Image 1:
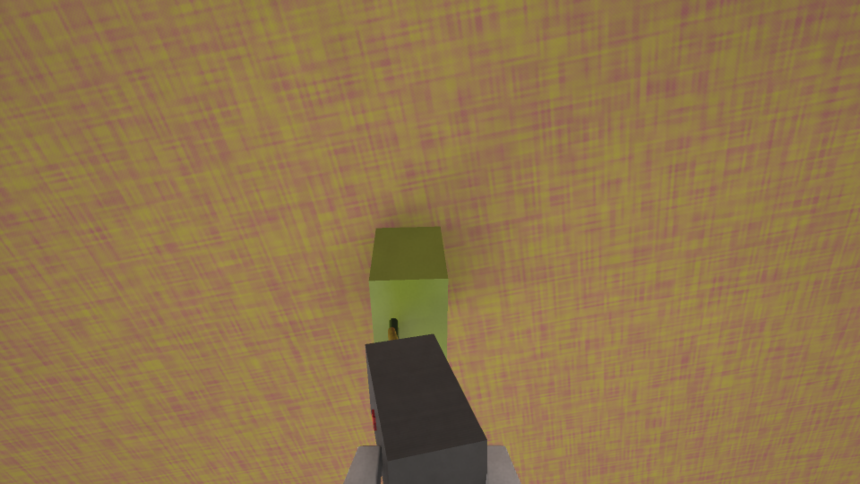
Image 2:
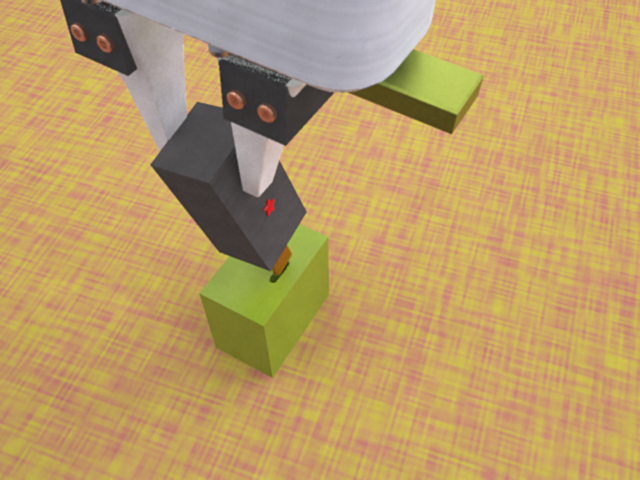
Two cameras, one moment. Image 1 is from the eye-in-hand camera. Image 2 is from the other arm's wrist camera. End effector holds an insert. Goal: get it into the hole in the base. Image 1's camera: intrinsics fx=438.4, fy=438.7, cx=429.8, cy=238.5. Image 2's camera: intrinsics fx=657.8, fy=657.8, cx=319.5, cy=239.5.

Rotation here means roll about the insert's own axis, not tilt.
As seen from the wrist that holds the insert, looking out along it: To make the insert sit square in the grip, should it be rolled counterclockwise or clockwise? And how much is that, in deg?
2 degrees clockwise
